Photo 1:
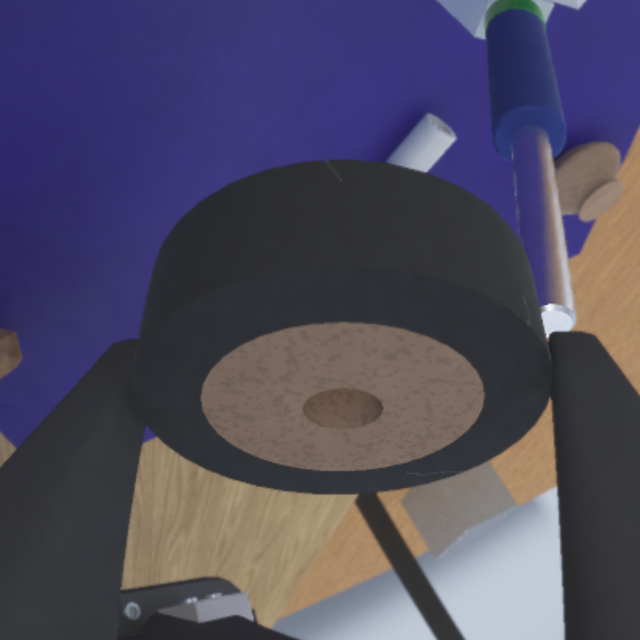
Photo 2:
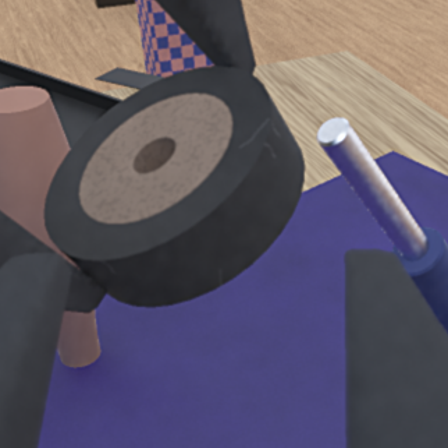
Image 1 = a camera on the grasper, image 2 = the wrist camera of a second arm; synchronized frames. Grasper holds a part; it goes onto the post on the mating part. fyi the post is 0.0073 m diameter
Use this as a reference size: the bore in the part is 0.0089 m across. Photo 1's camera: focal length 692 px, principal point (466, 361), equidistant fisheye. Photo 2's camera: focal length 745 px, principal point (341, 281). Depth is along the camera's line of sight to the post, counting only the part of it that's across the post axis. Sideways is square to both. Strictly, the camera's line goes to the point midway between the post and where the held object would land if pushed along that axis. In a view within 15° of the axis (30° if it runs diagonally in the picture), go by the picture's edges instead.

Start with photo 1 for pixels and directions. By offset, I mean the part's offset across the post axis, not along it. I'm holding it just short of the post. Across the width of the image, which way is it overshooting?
To the left.
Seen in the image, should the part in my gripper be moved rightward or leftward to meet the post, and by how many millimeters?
Rightward, 27.4 mm
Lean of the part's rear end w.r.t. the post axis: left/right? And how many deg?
6 deg right
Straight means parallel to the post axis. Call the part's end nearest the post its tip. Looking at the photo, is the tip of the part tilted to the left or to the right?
To the left.
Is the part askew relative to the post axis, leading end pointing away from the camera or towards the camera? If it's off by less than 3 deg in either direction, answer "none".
none
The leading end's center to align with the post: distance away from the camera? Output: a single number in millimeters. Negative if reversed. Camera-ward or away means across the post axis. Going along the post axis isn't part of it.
12.1
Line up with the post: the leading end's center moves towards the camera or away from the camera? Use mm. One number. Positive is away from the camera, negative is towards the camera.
12.1
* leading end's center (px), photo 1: (341, 304)
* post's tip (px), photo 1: (551, 324)
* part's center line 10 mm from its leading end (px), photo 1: (342, 373)
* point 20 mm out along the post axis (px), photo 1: (563, 448)
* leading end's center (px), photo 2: (196, 208)
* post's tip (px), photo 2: (331, 130)
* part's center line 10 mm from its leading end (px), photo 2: (168, 173)
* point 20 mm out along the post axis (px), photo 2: (279, 57)
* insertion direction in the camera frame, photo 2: [0.45, 0.50, 0.74]
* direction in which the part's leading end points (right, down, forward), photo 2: [0.37, 0.57, 0.73]
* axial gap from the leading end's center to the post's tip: 7.0 mm
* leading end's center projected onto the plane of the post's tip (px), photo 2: (217, 228)
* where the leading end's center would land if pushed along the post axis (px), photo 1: (347, 263)
